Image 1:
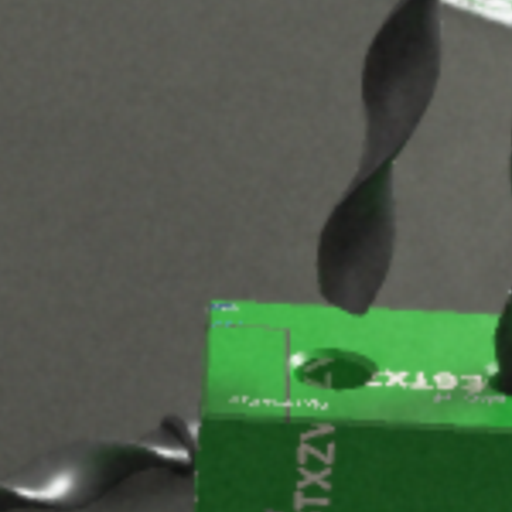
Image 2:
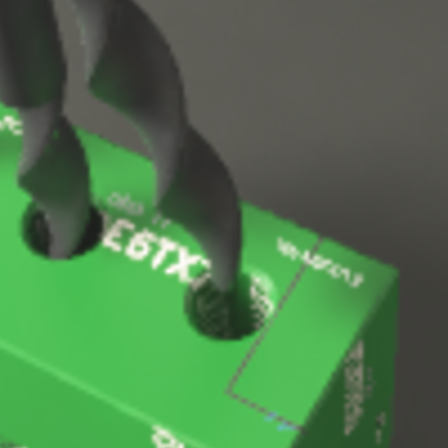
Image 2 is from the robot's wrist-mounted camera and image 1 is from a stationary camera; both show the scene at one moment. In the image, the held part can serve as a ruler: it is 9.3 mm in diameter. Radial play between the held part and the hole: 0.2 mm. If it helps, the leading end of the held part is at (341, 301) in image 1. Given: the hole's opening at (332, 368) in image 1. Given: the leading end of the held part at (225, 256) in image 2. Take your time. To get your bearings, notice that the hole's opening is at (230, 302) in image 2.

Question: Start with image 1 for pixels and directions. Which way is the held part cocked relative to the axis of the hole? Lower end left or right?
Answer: left
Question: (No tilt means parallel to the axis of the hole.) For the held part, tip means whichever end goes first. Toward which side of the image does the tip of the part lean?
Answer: Left
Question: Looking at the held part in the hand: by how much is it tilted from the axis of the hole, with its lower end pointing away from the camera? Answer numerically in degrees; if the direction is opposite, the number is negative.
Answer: -6
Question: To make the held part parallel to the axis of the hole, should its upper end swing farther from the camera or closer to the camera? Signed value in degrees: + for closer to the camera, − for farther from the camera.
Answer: +6
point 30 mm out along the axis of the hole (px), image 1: (350, 143)
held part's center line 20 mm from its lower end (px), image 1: (381, 148)
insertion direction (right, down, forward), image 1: [-0.08, 0.95, 0.29]
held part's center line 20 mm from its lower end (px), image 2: (178, 165)
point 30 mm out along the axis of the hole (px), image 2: (214, 165)
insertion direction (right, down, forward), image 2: [0.12, 0.57, 0.81]
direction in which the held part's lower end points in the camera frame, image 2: [0.31, 0.55, 0.77]
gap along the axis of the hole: 0.9 cm
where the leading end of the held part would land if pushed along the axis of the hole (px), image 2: (229, 296)
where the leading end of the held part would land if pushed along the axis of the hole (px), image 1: (336, 371)
